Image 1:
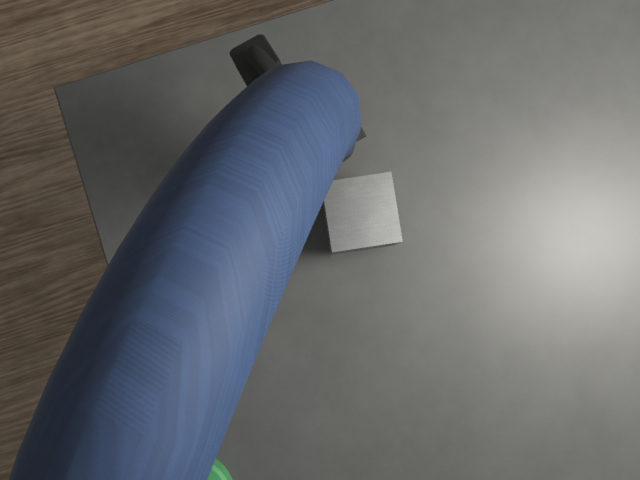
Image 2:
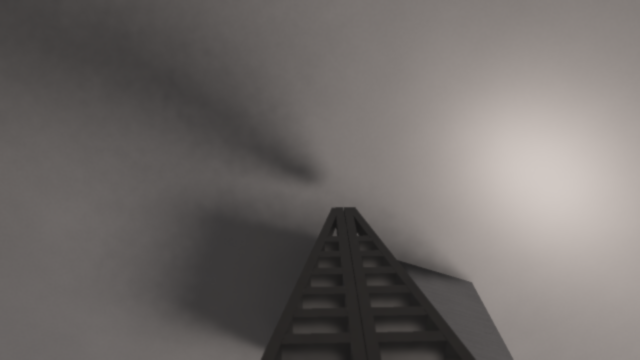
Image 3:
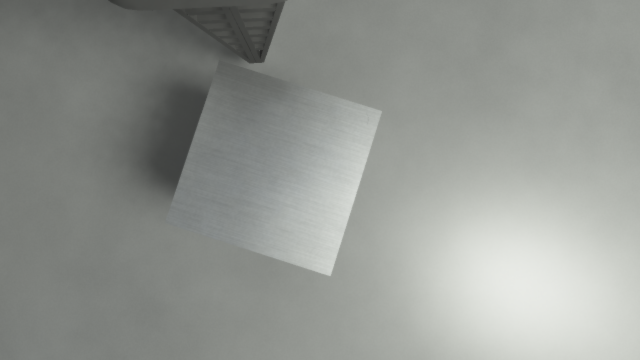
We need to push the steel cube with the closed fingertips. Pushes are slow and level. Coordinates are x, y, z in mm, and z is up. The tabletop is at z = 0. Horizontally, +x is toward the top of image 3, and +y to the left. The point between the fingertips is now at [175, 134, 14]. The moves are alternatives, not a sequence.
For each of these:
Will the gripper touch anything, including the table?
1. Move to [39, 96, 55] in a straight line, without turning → Yes.
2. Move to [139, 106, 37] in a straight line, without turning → Yes.
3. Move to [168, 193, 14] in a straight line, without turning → No.
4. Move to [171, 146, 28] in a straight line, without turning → No.
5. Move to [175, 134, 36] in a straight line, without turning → No.
